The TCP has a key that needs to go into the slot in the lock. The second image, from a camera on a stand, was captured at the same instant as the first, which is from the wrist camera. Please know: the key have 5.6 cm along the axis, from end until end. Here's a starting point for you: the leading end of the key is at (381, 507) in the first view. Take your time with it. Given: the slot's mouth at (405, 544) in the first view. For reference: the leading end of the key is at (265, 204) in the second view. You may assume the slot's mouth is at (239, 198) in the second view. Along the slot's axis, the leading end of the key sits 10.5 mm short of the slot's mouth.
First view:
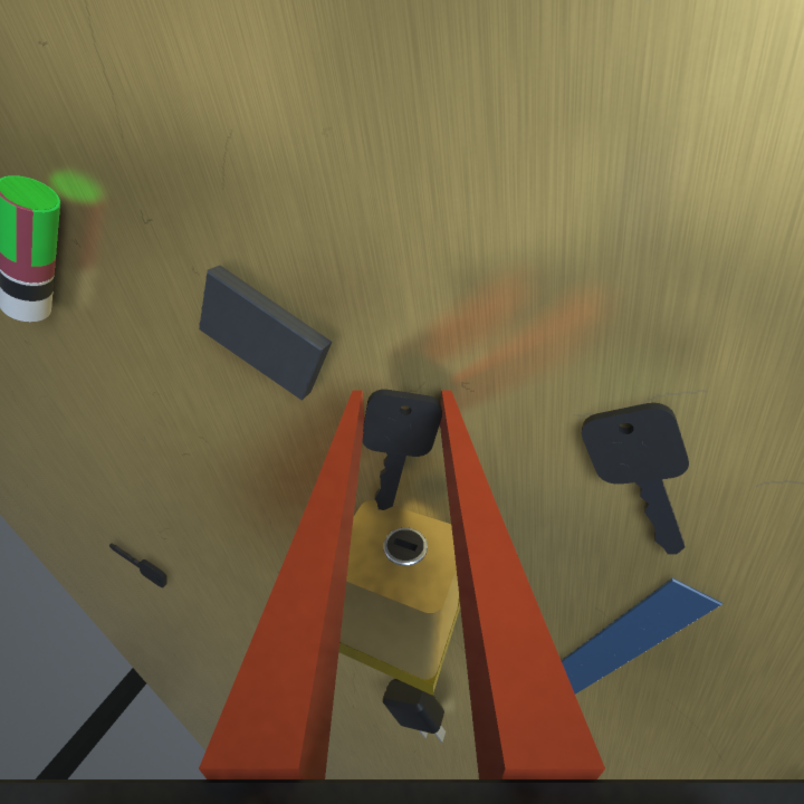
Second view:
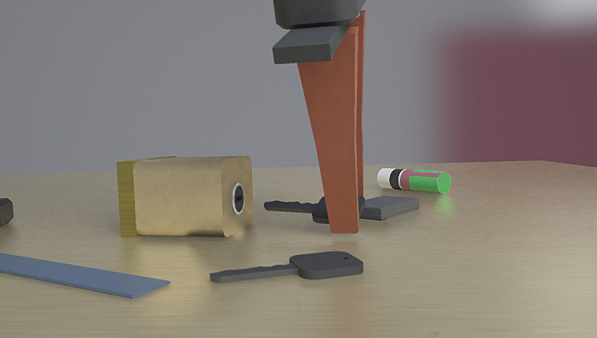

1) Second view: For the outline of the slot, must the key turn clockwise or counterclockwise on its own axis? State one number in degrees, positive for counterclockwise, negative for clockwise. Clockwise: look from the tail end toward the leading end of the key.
-22.6
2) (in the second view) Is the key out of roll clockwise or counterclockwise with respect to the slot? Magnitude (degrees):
Counterclockwise, 22.6°
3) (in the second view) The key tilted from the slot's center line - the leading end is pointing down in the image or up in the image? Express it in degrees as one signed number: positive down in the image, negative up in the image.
-2.5
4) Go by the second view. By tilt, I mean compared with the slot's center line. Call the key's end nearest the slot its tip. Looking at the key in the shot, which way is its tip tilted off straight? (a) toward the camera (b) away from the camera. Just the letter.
b
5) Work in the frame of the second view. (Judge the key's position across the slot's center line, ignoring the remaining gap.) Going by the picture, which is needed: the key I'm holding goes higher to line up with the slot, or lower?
higher
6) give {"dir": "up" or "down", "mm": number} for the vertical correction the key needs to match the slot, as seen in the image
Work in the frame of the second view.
{"dir": "up", "mm": 3.2}
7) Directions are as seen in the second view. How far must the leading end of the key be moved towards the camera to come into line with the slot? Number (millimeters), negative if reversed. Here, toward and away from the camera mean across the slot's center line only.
13.2
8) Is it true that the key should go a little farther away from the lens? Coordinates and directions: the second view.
No
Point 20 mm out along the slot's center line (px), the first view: (405, 509)
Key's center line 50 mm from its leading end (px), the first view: (404, 410)
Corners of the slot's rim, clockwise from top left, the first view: (396, 537), (417, 545), (415, 551), (393, 543)
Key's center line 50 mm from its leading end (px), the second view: (349, 209)
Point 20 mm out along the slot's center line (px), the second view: (274, 198)
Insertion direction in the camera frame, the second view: [-0.97, 0.01, 0.23]
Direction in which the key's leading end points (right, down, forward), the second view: [-0.91, -0.02, 0.41]
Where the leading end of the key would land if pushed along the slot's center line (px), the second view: (247, 204)
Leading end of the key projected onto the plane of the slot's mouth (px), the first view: (381, 525)
